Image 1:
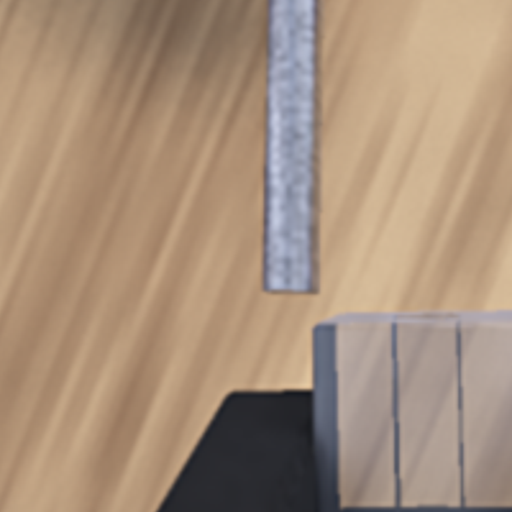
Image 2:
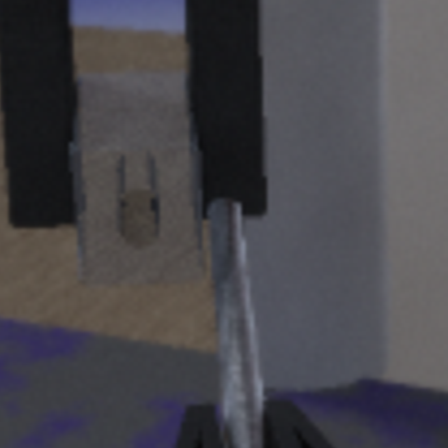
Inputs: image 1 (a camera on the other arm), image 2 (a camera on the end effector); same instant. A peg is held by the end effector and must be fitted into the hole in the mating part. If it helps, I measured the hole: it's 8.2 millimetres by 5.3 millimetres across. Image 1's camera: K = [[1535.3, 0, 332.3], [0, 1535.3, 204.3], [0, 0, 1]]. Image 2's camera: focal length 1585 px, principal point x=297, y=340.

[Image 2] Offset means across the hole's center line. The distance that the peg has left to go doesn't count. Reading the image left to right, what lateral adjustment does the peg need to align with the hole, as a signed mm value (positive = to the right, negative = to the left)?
-10.8 mm
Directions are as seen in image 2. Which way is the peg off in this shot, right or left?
It's off to the right.
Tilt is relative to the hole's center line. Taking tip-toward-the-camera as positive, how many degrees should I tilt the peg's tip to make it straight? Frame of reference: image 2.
-4.8 degrees
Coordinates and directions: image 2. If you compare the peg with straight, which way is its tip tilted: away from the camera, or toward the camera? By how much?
Toward the camera, 4.8 degrees
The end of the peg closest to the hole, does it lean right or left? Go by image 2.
It leans right.
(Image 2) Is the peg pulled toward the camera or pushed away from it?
pushed
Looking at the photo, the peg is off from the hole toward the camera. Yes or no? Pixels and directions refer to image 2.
No
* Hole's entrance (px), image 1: x=425, y=316
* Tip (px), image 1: x=290, y=292
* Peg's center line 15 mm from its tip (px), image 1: x=294, y=109
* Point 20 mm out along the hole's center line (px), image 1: x=420, y=66
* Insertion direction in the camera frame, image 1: [0.02, 1.00, -0.03]
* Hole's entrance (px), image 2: x=139, y=218
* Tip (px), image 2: x=224, y=223
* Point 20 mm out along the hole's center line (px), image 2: x=142, y=277
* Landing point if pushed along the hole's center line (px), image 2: x=223, y=217
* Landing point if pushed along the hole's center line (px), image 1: x=291, y=318
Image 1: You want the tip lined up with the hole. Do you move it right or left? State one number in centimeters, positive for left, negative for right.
-1.08
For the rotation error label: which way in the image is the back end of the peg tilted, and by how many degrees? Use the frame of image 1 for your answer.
Right, 1.9°
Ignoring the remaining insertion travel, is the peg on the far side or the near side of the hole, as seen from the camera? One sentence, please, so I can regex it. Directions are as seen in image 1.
It is on the far side.
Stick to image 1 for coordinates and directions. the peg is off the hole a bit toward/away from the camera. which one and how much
away, 1.5 mm
